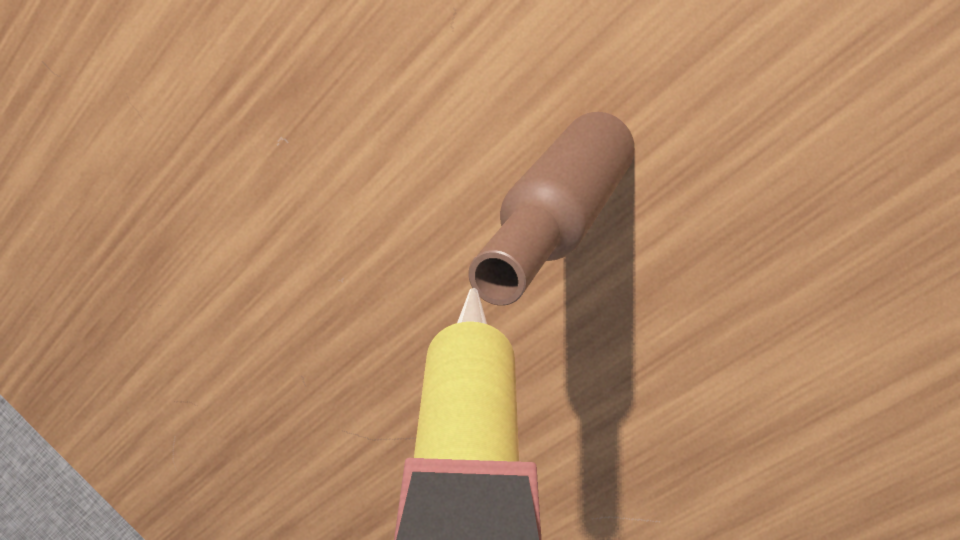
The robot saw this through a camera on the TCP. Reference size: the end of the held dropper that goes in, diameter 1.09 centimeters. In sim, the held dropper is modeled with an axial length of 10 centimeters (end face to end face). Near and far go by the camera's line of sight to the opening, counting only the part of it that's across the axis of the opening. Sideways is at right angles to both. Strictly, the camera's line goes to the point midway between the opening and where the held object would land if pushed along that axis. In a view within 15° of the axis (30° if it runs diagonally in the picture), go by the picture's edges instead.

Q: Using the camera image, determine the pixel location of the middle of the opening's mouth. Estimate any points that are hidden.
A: x=496, y=278
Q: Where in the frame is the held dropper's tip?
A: x=473, y=292
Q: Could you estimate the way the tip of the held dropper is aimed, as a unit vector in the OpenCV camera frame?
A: [0.02, -0.44, 0.90]
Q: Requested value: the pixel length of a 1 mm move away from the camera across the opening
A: 3.4
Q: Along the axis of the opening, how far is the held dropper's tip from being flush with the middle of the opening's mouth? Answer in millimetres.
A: 7 mm
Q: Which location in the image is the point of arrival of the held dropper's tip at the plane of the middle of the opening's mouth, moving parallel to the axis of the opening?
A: x=483, y=280
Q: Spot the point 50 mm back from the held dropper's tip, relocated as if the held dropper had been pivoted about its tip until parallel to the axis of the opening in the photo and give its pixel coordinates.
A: x=388, y=398
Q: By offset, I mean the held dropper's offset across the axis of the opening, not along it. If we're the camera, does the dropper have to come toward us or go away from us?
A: toward us
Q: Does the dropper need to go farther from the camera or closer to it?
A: Closer to the camera, by 3 mm.
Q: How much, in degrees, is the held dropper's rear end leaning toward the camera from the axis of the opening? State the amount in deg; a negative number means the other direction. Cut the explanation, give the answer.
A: +11
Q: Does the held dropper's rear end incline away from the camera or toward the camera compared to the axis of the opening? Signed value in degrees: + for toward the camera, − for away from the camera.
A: +11
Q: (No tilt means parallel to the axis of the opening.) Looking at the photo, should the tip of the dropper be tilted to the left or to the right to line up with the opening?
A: To the right.
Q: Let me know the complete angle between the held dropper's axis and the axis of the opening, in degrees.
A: 19 deg
